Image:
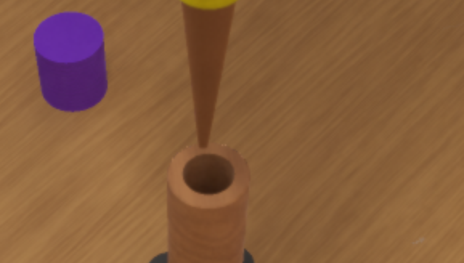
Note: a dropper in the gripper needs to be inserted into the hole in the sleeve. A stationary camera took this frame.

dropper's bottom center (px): (203, 144)
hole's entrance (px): (208, 173)
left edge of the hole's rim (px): (182, 173)
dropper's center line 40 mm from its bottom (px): (208, 13)
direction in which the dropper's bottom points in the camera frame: [0.05, 0.48, 0.88]
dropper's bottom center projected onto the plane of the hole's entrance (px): (202, 176)
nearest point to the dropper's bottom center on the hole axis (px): (209, 142)
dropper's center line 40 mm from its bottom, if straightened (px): (207, 8)
